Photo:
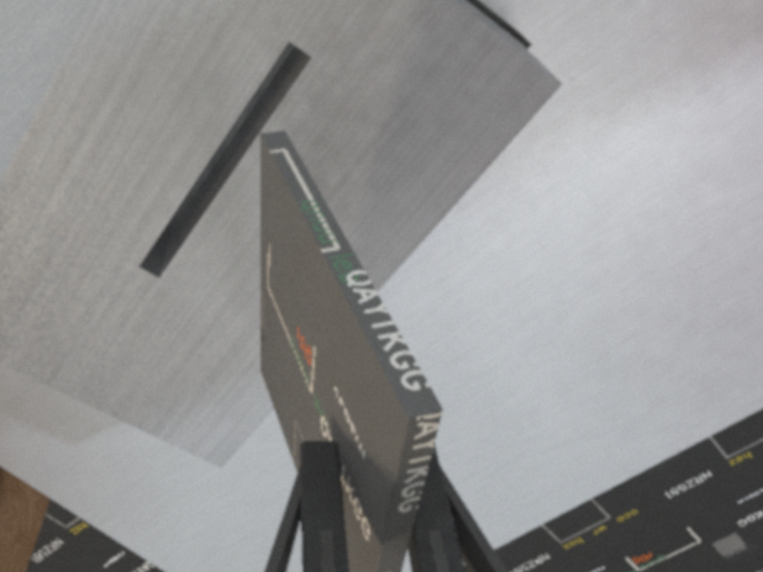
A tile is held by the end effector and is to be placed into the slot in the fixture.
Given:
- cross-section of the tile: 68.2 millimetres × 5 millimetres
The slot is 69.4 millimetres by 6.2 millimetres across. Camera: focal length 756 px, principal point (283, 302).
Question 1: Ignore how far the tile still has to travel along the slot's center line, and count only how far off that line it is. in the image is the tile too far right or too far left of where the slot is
too far right
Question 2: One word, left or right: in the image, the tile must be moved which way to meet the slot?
left
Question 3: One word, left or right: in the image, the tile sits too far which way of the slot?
right
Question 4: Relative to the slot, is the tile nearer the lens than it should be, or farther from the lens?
Farther
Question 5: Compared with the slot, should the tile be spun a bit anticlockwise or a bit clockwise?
clockwise
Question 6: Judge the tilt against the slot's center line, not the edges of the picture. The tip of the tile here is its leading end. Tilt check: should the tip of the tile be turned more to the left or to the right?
right
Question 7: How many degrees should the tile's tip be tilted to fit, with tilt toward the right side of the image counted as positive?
17°
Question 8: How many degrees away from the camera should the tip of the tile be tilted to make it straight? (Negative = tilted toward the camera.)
7°
